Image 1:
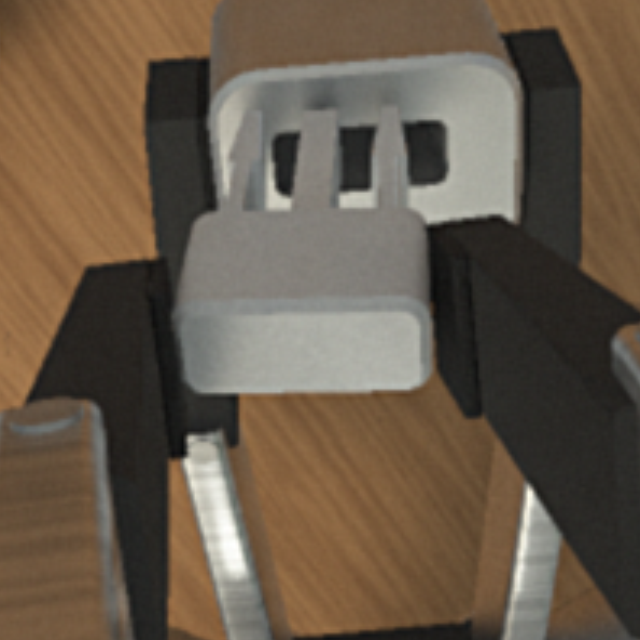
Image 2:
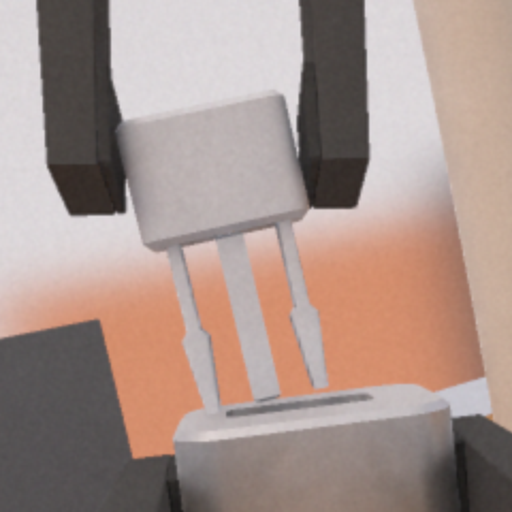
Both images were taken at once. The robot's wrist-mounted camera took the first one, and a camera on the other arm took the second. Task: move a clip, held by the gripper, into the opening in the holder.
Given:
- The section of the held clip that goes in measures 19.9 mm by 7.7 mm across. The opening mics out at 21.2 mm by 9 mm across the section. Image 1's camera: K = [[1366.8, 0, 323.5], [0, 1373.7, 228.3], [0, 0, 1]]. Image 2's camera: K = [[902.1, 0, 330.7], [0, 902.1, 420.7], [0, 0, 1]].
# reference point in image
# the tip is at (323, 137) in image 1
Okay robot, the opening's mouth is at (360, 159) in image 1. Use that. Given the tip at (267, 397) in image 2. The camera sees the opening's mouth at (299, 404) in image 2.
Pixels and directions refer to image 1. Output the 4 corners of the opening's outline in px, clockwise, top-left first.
(269, 133), (447, 118), (448, 184), (275, 198)
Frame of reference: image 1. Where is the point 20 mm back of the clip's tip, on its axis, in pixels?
(313, 227)
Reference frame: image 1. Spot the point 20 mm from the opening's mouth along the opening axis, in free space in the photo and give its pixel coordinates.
(375, 249)
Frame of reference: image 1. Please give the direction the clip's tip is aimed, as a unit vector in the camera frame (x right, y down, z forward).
[0.05, -0.53, 0.85]
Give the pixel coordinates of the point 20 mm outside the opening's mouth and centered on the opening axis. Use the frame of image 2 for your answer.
(282, 264)
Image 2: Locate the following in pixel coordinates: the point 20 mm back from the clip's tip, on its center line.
(235, 263)
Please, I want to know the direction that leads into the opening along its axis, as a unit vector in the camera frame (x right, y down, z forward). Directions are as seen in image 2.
[0.11, 0.98, 0.15]
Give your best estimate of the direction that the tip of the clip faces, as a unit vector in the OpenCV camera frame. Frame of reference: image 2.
[0.22, 0.96, 0.15]
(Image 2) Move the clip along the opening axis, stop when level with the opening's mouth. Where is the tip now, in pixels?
(268, 405)
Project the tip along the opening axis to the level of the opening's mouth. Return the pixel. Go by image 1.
(322, 132)
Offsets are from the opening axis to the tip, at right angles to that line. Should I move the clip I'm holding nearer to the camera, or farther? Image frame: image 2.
I should move it nearer.
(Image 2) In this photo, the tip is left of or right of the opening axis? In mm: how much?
4.5 mm left
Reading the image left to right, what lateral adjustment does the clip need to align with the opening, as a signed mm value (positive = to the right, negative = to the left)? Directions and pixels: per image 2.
+4.5 mm
